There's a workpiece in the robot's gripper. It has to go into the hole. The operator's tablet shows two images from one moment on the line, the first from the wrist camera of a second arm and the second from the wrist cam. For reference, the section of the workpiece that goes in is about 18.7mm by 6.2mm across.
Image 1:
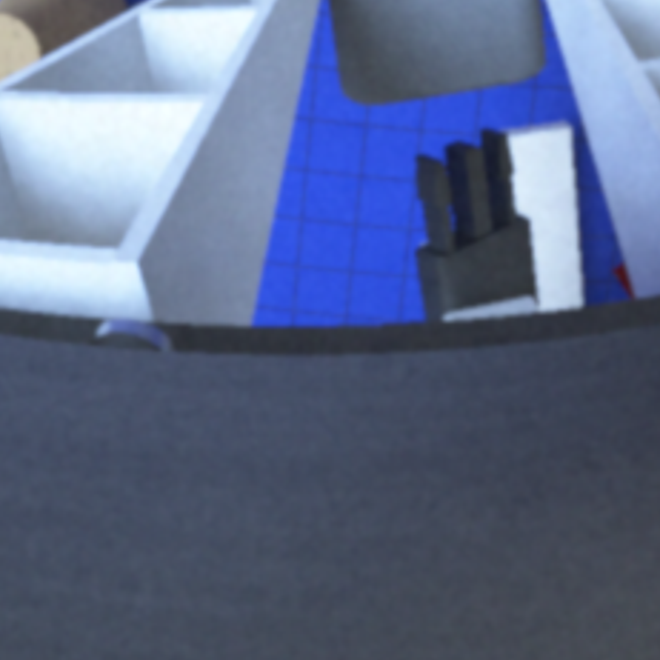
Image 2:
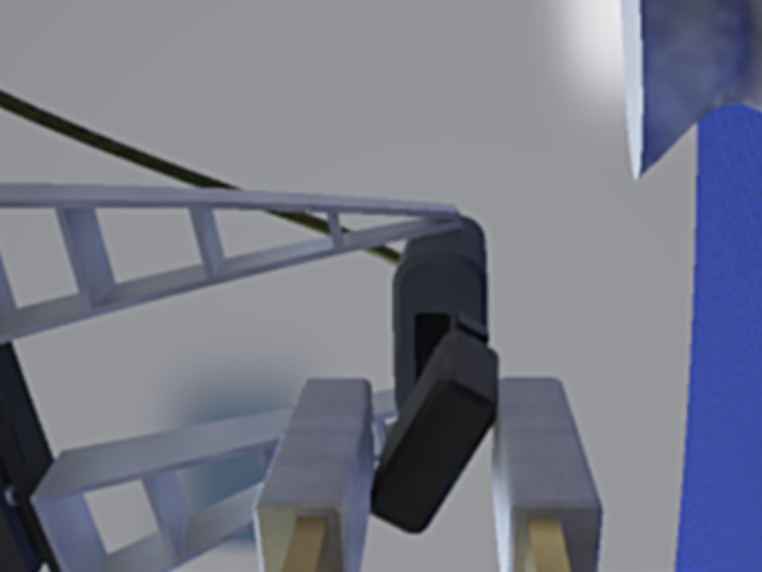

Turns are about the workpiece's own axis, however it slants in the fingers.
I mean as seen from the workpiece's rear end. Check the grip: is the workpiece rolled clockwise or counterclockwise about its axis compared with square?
clockwise
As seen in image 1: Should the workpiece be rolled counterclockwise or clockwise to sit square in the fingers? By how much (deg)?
clockwise, 29°
